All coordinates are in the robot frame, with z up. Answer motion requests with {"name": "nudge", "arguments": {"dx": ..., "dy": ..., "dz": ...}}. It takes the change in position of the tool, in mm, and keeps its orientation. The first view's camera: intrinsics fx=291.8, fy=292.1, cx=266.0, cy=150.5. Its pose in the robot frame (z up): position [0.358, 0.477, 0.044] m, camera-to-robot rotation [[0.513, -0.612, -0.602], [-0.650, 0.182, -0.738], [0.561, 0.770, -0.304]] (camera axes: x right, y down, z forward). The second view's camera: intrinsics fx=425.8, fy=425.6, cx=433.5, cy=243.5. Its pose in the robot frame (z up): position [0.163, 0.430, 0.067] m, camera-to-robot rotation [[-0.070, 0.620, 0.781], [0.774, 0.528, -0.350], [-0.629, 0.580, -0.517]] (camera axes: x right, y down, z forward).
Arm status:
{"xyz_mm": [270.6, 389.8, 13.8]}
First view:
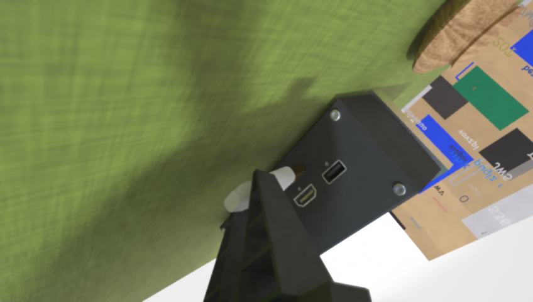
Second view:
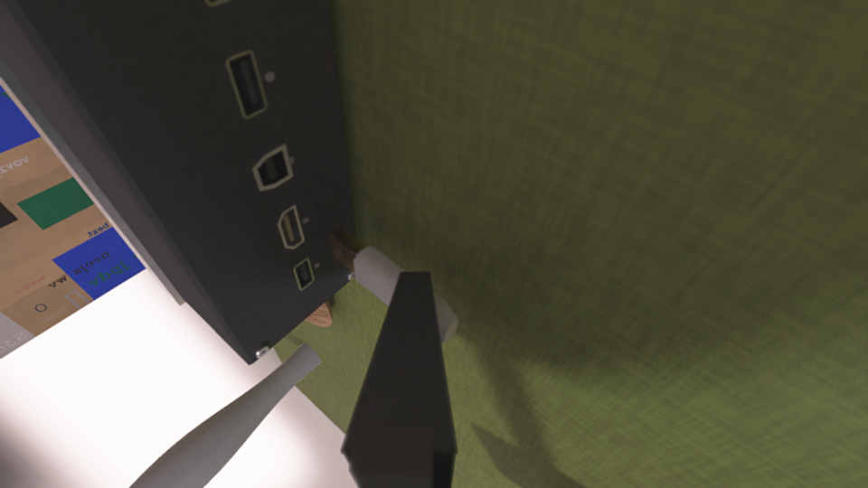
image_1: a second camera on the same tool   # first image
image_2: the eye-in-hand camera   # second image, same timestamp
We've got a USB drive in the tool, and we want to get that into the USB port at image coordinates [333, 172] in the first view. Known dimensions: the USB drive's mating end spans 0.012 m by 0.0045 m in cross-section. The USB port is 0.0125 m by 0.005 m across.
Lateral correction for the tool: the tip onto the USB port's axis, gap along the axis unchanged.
{"name": "nudge", "arguments": {"dx": 12.8, "dy": 0.0, "dz": 10.6}}
